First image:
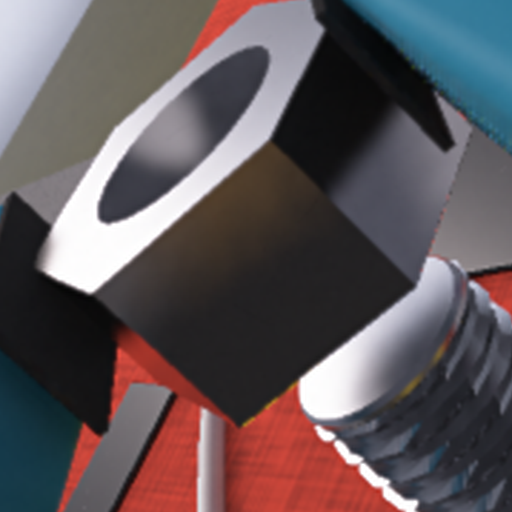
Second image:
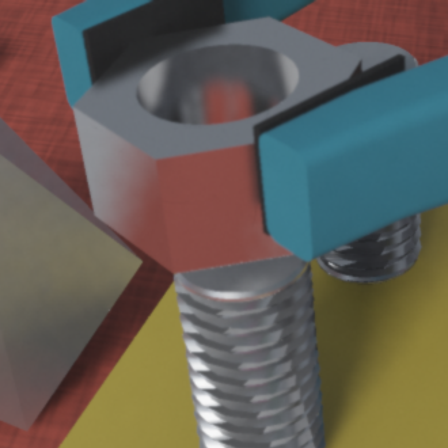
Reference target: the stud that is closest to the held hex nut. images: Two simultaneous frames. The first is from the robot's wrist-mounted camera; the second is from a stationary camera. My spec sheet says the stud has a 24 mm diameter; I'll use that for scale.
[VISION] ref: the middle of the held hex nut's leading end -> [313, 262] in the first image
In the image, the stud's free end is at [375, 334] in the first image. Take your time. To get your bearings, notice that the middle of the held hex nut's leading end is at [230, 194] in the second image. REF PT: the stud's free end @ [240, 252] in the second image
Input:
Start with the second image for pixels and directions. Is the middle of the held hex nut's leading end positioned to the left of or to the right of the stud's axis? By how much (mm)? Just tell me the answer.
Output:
left, 0.5 mm

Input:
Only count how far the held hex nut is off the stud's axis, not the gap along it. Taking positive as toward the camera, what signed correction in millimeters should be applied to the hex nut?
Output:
+0.8 mm

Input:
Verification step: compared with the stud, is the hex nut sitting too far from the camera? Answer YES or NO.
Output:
YES

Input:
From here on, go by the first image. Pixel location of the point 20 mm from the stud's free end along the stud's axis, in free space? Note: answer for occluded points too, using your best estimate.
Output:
[250, 212]

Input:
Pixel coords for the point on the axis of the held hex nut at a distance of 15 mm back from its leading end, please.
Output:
[217, 168]

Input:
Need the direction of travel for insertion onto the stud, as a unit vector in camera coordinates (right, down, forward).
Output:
[0.69, 0.69, 0.23]

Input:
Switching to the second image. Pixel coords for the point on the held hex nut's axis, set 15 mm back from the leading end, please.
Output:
[220, 113]

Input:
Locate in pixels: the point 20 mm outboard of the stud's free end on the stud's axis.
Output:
[228, 150]

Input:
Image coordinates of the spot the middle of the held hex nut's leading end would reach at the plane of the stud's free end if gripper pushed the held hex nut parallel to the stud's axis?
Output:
[236, 250]

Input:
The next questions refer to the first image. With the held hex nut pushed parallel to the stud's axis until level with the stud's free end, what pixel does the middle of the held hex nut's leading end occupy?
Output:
[382, 329]

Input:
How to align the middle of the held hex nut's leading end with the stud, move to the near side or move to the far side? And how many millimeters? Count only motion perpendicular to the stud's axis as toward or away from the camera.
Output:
far side, 0.3 mm
